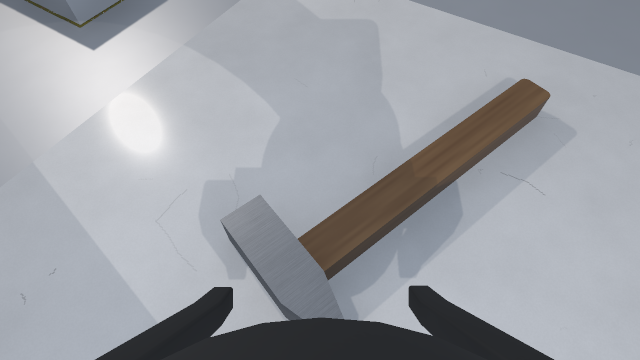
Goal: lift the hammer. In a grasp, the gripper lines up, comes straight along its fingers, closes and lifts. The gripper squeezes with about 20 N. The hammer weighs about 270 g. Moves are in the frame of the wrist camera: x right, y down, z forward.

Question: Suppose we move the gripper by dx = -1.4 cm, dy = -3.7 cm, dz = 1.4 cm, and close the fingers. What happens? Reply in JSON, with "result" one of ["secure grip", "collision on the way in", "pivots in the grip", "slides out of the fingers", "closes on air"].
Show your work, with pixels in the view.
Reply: Open fingertips: (207, 205) and (368, 204)
Their height above the table: 2.9 cm
Way in: clear.
Between the pads: nothing. They close 0.5 cm short of it.
Answer: {"result": "closes on air"}
